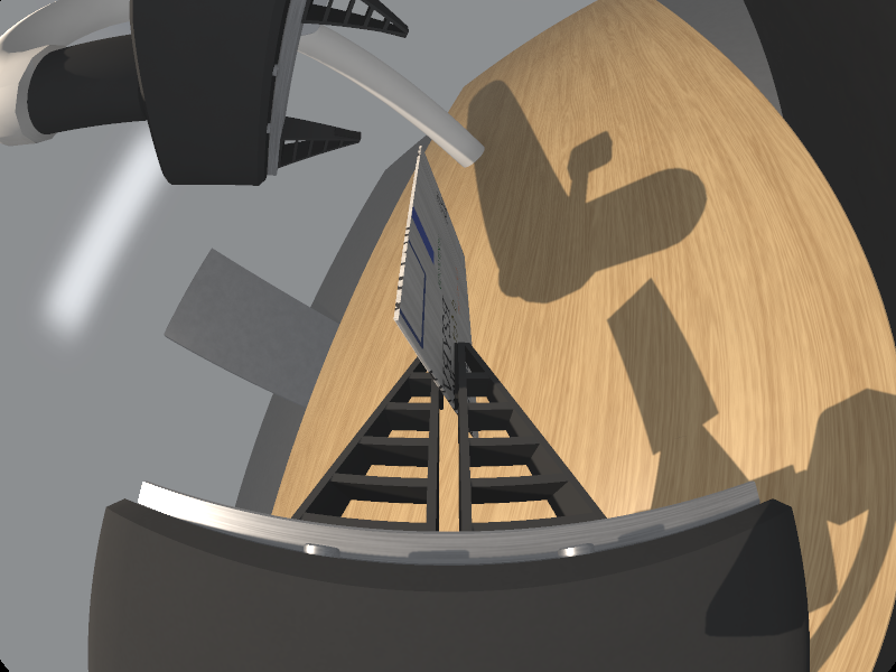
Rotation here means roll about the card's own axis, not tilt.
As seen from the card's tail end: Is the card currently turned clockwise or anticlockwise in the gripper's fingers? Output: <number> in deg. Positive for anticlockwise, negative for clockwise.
18
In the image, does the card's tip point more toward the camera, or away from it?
Away
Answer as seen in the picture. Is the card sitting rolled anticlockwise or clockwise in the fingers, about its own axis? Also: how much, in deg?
Anticlockwise, 18 degrees
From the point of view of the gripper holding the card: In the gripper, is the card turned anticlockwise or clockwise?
Anticlockwise
